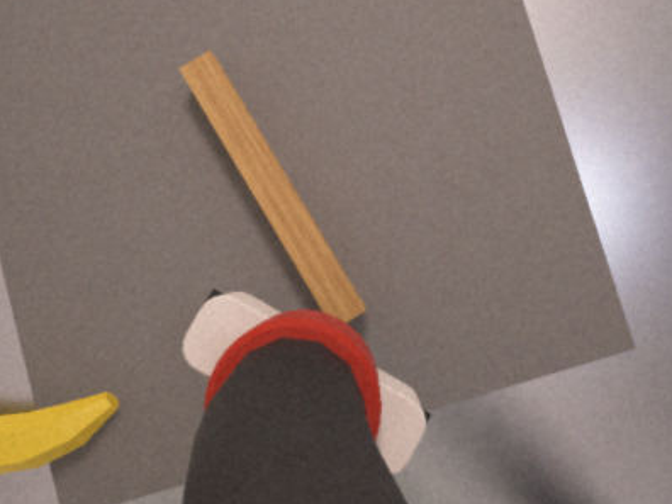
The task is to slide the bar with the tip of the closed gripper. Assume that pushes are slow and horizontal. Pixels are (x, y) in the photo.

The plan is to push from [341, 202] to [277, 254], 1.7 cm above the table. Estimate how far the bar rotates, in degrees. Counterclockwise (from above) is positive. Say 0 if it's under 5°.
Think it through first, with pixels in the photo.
In the photo, it goes mostly left.
The center of mass is at [274, 190].
The push's line passes below the center of mass.
Pushing left, below the center of mass, turns it clockwise.
Answer: -24
